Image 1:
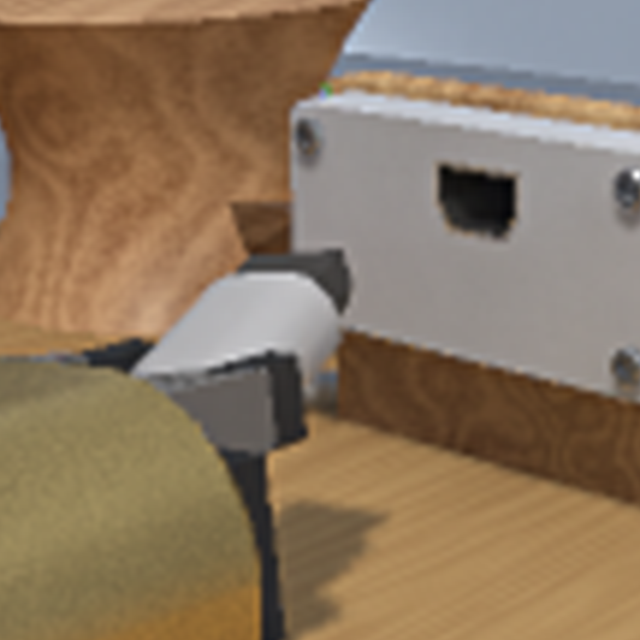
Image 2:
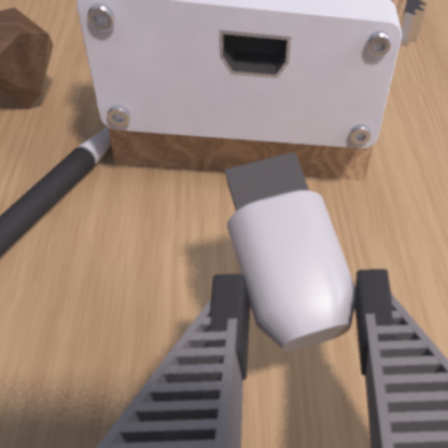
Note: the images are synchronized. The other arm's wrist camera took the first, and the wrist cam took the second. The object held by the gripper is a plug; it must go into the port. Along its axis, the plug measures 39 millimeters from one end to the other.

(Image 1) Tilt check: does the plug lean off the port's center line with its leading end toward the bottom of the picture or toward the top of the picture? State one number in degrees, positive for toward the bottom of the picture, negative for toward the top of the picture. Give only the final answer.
-21

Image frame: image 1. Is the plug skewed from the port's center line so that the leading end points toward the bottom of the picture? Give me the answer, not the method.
No

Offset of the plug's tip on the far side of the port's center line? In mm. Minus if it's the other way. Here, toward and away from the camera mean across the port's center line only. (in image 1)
-1.2

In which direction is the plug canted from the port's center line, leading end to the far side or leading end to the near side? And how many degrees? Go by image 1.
Far side, 13°

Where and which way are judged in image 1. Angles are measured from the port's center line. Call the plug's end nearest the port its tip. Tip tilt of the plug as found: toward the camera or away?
As found, the tip is tilted 13° away from the camera.

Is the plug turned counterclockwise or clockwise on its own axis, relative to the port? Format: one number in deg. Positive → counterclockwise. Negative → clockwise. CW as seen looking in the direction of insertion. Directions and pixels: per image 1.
+7

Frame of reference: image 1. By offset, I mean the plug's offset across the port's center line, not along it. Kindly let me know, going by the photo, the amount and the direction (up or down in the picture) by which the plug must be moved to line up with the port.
Up, 5.0 mm

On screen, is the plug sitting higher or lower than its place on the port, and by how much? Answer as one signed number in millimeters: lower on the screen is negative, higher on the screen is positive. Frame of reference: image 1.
-5.0 mm
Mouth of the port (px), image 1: [476, 202]
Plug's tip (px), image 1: [305, 280]
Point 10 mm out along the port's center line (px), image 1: [433, 212]
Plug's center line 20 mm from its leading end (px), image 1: [242, 353]
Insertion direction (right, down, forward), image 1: [0.77, -0.22, 0.60]
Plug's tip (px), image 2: [261, 171]
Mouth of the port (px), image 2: [254, 55]
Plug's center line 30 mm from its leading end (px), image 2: [302, 296]
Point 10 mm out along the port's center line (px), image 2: [253, 77]
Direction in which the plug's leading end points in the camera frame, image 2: [-0.31, -0.90, 0.30]
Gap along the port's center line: 39.7 mm
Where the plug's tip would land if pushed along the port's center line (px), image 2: [264, 72]
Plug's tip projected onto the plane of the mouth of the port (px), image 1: [490, 232]

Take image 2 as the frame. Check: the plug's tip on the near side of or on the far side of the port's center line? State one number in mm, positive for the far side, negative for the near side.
+4.3
